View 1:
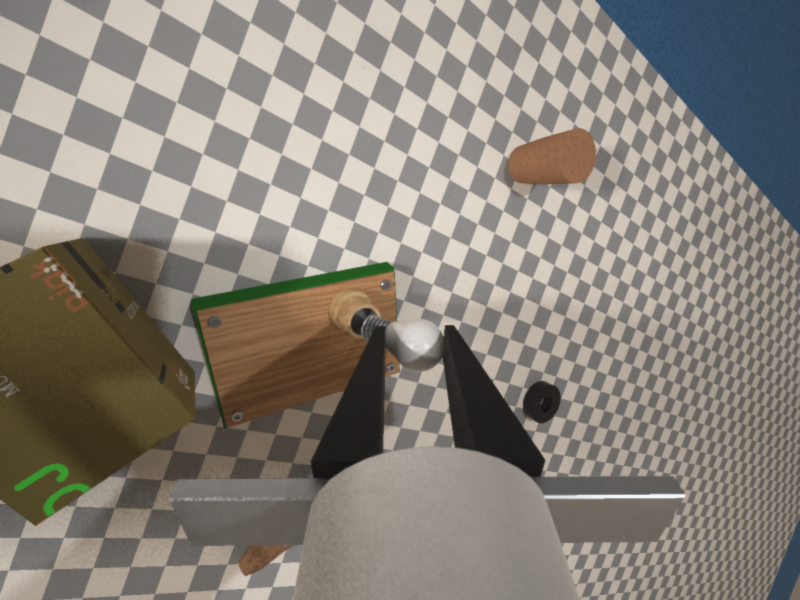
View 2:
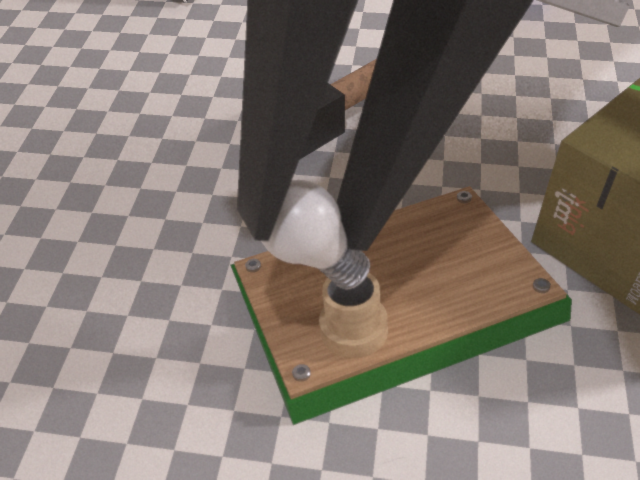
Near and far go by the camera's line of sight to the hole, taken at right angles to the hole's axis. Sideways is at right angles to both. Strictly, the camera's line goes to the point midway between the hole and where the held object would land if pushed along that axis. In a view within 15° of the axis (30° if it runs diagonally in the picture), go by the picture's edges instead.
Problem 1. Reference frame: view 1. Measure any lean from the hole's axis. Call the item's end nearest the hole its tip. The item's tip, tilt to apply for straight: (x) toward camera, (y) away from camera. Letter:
y

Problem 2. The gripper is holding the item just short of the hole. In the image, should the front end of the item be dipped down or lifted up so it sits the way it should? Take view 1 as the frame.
up

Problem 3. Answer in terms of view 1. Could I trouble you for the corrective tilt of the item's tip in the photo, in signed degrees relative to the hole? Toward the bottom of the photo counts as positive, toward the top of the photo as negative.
-19°

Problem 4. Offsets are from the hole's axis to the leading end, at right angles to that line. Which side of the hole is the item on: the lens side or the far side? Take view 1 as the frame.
the lens side

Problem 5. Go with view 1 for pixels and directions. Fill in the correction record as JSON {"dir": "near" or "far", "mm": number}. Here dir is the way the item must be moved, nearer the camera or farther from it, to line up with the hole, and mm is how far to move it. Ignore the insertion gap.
{"dir": "far", "mm": 1.1}

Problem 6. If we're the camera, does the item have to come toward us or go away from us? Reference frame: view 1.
away from us
